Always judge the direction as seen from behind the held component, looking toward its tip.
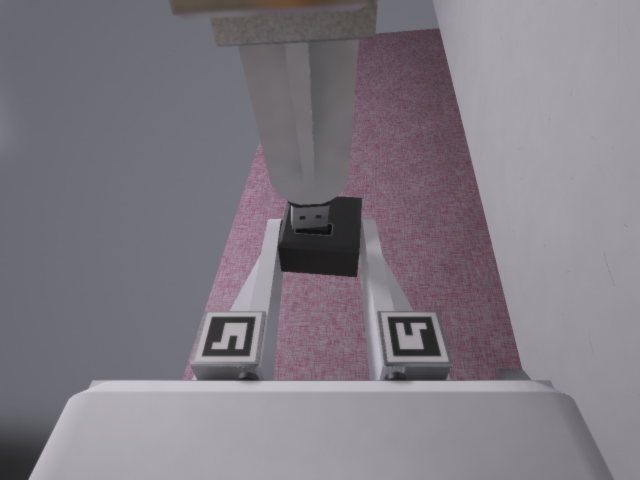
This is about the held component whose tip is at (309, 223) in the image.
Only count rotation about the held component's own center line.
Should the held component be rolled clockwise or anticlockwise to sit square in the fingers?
Clockwise

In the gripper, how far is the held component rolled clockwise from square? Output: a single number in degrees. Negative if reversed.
-6

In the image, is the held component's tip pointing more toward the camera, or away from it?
Away
